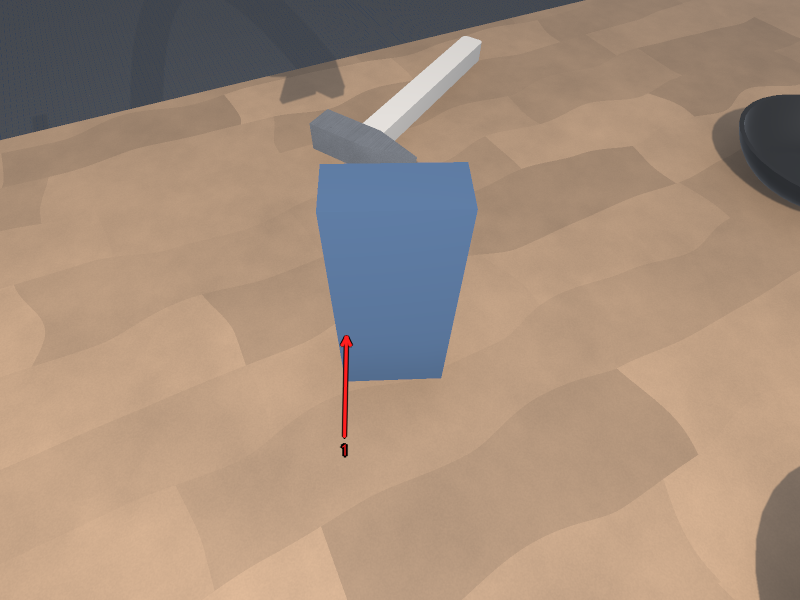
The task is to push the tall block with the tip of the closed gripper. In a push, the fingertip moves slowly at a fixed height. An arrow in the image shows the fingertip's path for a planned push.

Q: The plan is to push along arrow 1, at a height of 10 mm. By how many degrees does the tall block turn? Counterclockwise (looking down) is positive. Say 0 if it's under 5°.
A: -43
